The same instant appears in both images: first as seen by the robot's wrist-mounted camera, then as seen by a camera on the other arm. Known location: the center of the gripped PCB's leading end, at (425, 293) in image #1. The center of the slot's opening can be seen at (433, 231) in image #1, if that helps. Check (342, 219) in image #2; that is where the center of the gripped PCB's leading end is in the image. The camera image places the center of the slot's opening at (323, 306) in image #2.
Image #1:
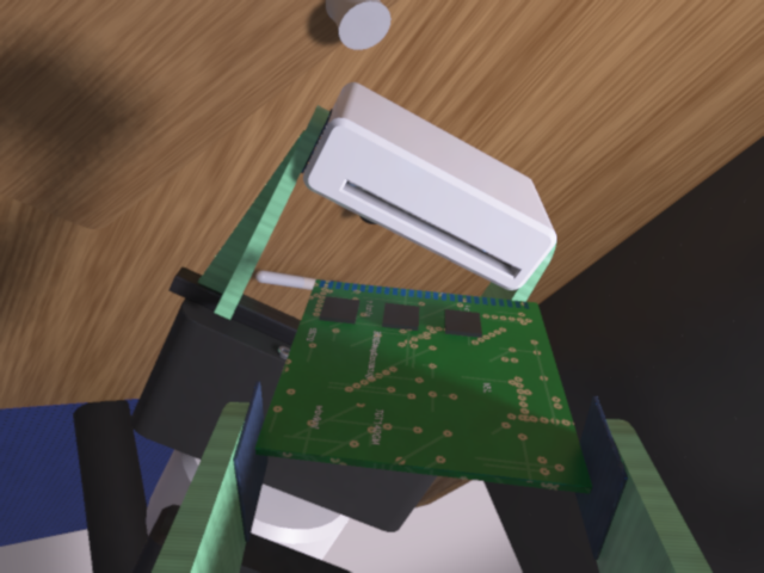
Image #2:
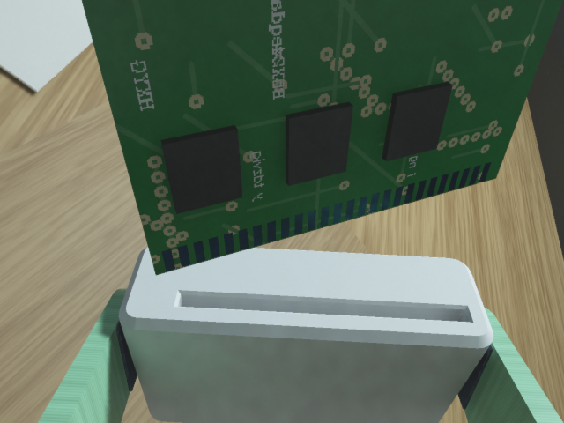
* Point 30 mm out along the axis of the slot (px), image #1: (436, 285)
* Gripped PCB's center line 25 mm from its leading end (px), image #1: (424, 349)
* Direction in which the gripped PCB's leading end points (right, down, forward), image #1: [0.09, -0.48, 0.87]
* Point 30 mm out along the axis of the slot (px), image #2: (345, 185)
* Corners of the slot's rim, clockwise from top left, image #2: (180, 292), (465, 307), (469, 320), (177, 304)
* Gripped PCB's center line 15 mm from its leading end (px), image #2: (353, 128)
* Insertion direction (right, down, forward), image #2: [-0.04, 0.74, 0.68]
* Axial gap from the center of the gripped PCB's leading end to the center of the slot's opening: 2.73 cm
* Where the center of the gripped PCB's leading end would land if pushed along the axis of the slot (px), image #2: (322, 326)
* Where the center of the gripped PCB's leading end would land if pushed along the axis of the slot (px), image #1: (423, 243)
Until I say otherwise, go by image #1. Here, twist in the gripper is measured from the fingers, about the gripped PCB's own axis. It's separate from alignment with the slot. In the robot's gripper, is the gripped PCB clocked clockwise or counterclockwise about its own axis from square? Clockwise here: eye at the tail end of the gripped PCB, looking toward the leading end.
Clockwise
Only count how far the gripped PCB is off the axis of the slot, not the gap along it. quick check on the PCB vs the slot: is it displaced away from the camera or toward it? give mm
away from the camera, 3.6 mm
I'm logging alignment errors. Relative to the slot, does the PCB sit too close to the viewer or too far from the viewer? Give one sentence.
It sits too far from the viewer.
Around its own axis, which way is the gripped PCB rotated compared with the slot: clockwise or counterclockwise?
Counterclockwise
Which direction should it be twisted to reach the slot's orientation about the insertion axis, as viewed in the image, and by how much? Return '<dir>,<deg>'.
clockwise,23.8
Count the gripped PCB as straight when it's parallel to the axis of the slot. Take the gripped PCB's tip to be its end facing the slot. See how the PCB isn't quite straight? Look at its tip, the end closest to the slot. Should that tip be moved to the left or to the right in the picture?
Left
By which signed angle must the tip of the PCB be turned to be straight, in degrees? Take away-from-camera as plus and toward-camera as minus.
-3.2°
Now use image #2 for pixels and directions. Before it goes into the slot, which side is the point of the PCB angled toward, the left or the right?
It's angled toward the right.
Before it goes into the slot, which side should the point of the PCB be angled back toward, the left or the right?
It should be angled back toward the left.
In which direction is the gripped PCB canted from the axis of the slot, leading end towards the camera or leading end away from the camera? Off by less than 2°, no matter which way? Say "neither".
neither
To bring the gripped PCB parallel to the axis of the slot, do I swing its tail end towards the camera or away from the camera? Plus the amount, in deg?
1.2° towards
